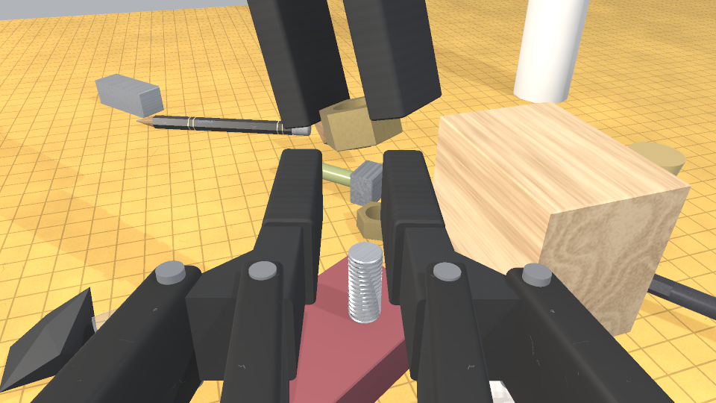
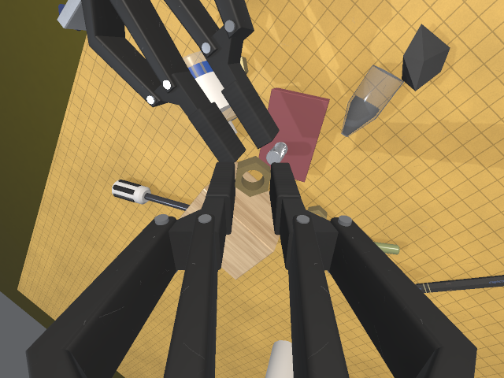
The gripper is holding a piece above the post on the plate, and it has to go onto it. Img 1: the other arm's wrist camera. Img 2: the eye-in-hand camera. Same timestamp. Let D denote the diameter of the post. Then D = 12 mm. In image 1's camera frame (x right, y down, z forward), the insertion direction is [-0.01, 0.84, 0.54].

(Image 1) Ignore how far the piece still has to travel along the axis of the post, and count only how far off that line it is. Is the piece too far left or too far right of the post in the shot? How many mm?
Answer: Left, 1.0 mm

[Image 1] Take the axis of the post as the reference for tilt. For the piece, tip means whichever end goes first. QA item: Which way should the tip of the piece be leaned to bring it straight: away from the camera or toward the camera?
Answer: The tip should be leaned 12.9° away from the camera.

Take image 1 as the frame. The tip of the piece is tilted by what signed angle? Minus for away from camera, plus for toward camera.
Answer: +12.9°

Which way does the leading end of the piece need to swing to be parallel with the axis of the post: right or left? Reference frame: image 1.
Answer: Left

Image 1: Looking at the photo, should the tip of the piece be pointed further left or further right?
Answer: It should be pointed further left.

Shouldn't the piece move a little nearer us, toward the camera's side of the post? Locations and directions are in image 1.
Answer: No
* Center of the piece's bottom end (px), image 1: (364, 139)
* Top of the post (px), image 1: (365, 251)
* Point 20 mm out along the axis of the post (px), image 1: (366, 201)
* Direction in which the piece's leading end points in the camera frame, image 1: [0.23, 0.92, 0.33]
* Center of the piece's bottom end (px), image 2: (252, 172)
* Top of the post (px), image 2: (273, 158)
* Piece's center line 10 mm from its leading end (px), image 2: (252, 180)
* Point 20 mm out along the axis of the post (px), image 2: (266, 167)
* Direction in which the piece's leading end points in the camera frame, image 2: [-0.02, -0.48, 0.88]
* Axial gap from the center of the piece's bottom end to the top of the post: 44.4 mm
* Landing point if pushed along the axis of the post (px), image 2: (271, 151)
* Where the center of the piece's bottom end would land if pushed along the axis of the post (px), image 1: (362, 262)
